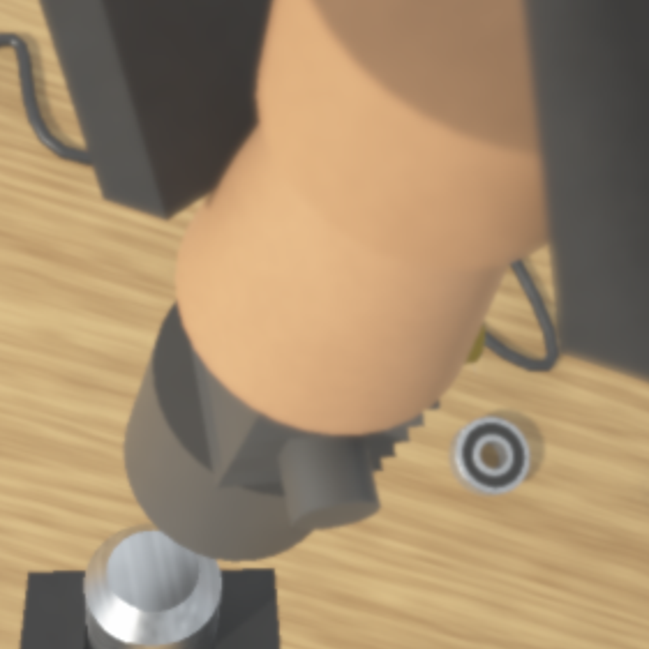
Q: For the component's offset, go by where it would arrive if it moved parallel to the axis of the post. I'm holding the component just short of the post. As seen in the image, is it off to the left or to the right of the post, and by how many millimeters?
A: To the right, 6 mm
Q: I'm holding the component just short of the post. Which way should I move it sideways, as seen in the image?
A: Left.
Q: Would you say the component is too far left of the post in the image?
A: No
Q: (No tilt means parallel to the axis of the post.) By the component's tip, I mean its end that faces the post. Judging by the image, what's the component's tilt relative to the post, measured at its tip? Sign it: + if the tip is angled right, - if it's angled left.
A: -9°
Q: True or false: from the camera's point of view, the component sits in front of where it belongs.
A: False
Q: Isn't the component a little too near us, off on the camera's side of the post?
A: No
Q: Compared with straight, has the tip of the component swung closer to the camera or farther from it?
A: farther
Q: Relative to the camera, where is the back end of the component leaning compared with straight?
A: Toward the camera
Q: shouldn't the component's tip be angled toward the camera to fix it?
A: yes
